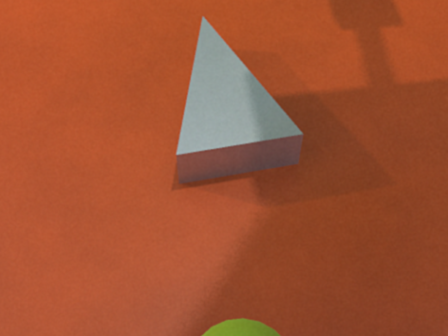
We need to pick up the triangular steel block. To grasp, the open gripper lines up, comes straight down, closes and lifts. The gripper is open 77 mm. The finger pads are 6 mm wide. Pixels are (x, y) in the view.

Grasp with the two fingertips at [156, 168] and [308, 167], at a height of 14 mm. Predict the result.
It slips out as the fingers close.
